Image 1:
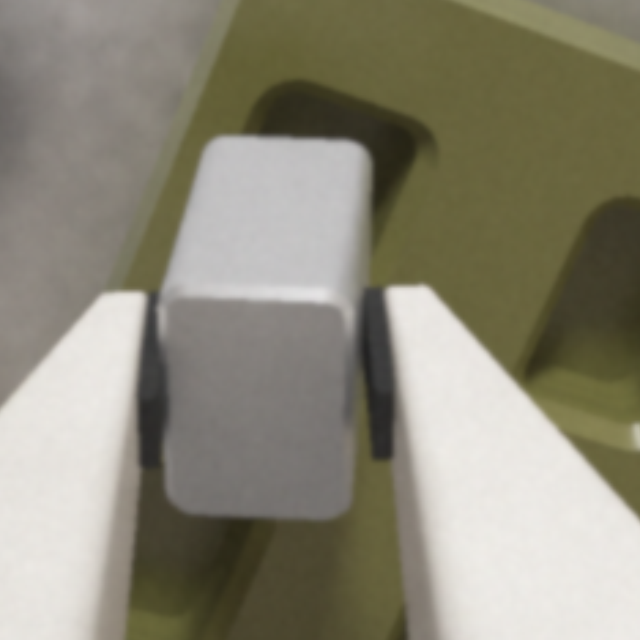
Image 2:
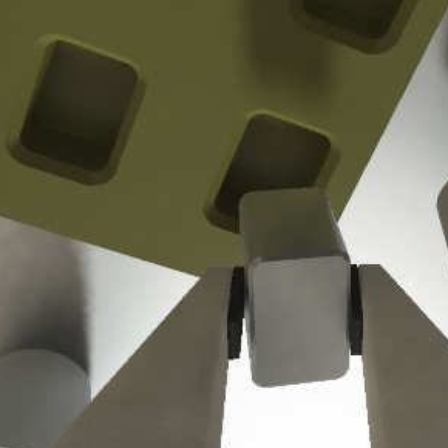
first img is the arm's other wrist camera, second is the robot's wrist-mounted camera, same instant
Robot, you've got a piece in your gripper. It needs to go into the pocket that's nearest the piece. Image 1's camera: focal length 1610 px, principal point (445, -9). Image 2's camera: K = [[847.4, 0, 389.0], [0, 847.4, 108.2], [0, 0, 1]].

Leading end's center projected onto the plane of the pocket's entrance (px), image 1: (280, 180)
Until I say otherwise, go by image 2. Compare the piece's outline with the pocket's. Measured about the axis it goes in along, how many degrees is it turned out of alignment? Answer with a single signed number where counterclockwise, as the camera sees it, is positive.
+22 degrees
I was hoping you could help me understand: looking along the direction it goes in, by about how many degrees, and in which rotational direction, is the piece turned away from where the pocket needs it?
22° counterclockwise
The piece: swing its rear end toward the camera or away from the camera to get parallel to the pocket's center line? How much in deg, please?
Away, 10°
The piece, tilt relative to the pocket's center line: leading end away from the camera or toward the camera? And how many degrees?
Away, 10°
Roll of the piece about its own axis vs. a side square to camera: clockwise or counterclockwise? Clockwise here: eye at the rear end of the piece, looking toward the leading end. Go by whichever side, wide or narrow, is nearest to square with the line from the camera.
Clockwise
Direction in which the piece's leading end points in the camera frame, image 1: [0.02, -0.42, 0.91]
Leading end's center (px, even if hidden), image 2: (284, 247)
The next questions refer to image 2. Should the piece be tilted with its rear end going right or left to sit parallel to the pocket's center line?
Left
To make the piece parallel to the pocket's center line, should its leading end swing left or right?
Right
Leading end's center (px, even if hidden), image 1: (288, 242)
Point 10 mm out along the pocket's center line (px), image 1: (317, 261)
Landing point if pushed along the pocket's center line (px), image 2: (287, 200)
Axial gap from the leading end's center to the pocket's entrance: 15 mm
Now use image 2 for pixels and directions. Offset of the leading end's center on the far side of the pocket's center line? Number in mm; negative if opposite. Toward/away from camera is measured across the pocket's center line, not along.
4
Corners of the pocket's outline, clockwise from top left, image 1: (280, 90), (429, 142), (339, 343), (193, 297)
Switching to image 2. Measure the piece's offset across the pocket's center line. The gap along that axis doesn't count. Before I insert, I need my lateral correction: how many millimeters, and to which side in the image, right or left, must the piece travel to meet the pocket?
4 mm, left
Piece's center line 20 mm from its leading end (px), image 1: (263, 376)
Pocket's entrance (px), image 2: (271, 180)
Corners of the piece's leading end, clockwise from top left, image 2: (242, 194), (322, 188), (322, 297), (246, 304)
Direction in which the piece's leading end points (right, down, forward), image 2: [-0.22, -0.32, 0.92]
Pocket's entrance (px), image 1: (310, 219)
